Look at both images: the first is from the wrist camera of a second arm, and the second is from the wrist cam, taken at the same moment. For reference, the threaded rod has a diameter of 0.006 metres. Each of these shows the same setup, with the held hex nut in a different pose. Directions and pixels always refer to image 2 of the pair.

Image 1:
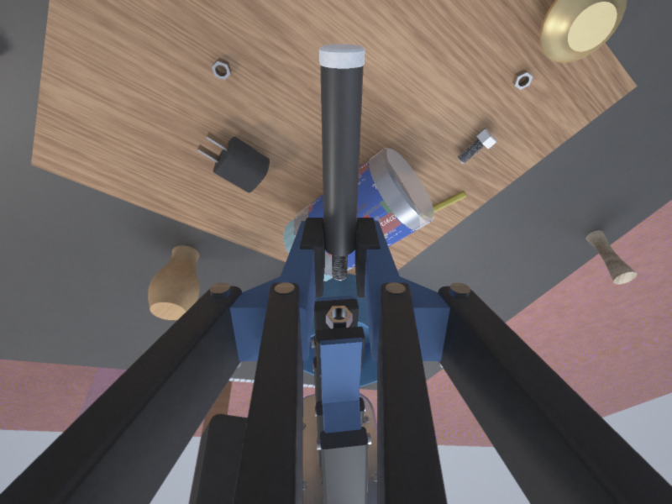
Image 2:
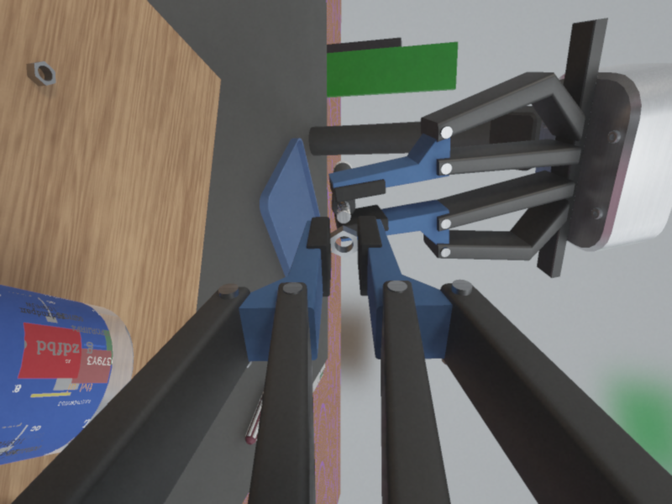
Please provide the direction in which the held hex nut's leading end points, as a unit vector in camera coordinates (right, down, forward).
[0.00, -0.46, 0.89]

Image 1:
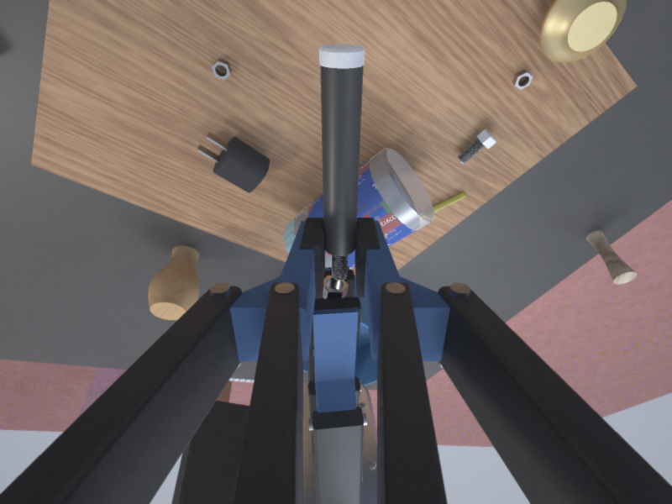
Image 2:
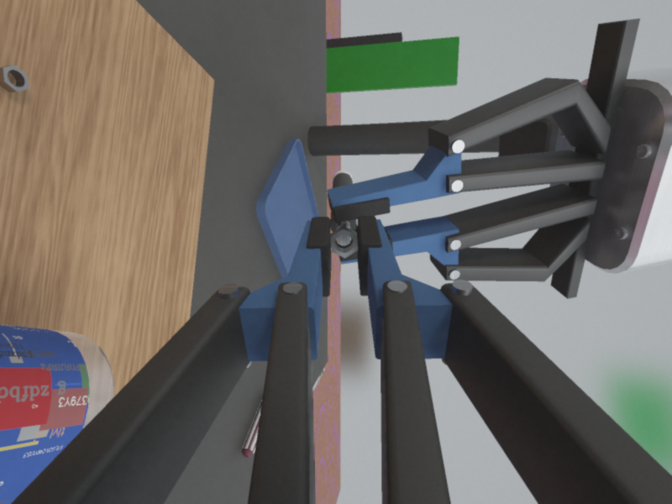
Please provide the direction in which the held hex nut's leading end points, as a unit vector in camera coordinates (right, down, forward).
[0.00, -0.32, 0.95]

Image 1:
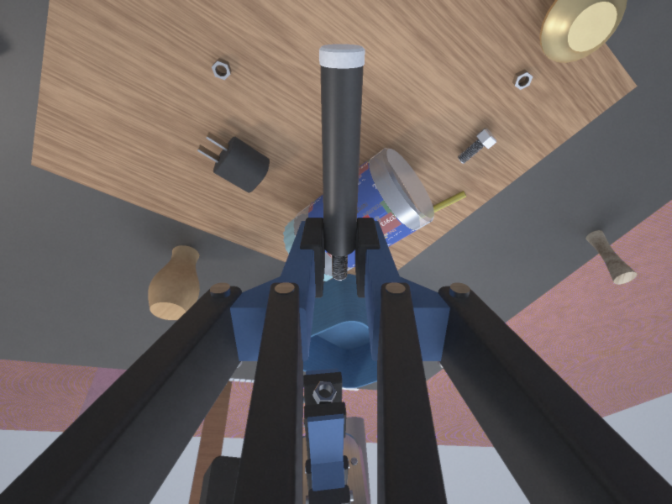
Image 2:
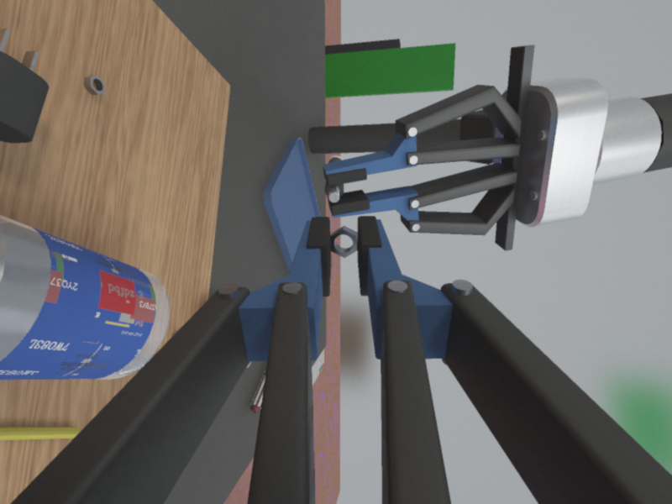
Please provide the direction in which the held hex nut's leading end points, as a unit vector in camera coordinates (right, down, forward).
[0.13, -0.32, 0.94]

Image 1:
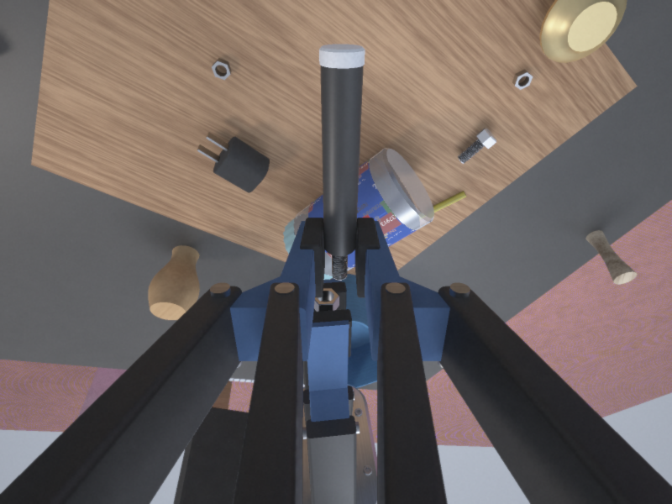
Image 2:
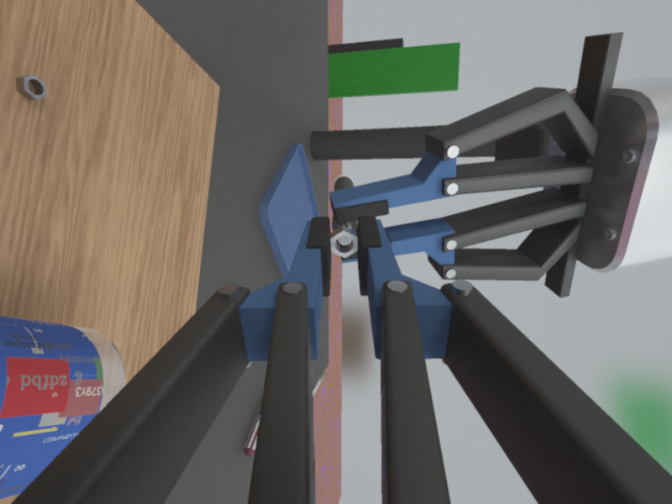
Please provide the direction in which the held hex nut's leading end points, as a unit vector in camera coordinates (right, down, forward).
[-0.03, -0.46, 0.89]

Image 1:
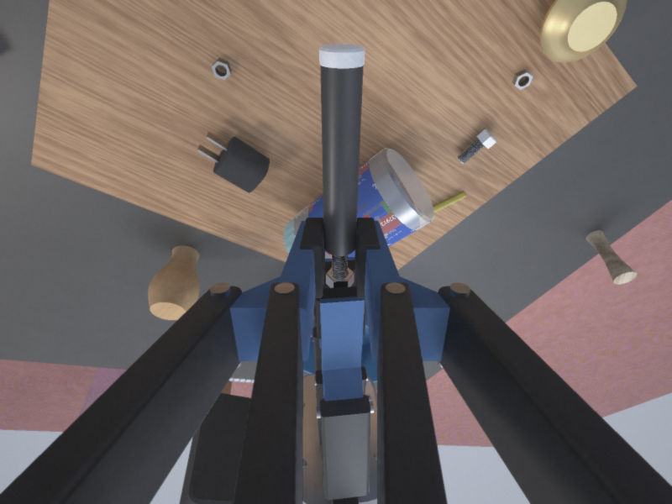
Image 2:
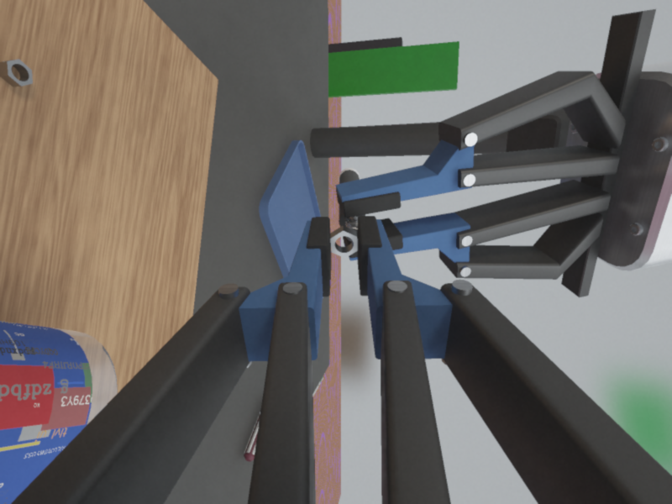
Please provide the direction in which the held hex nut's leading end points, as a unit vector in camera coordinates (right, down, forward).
[-0.01, -0.46, 0.89]

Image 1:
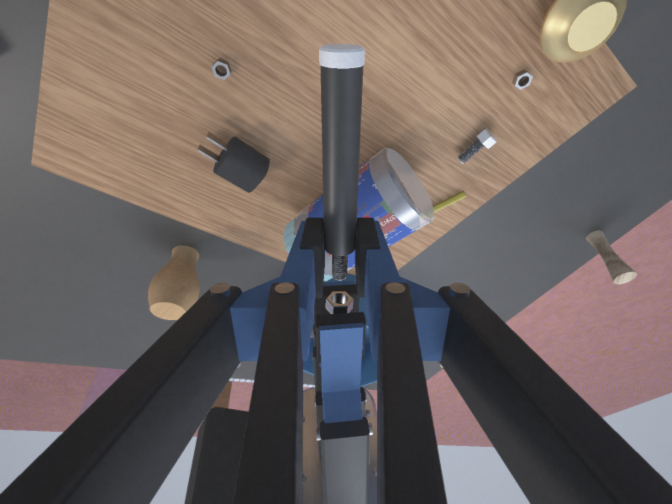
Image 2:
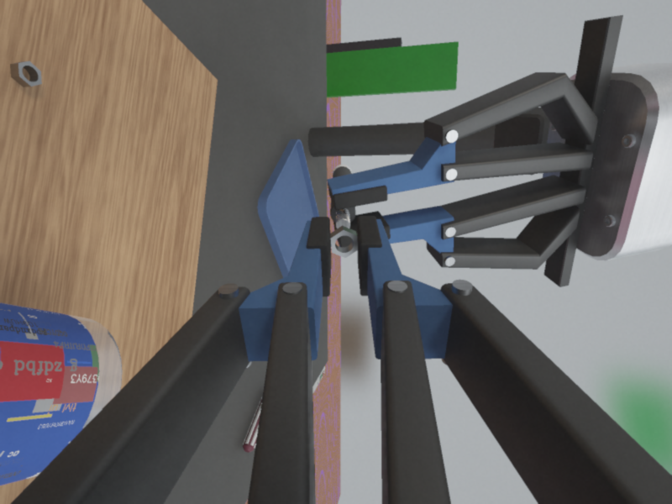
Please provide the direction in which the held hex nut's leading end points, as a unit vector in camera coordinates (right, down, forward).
[-0.08, -0.40, 0.91]
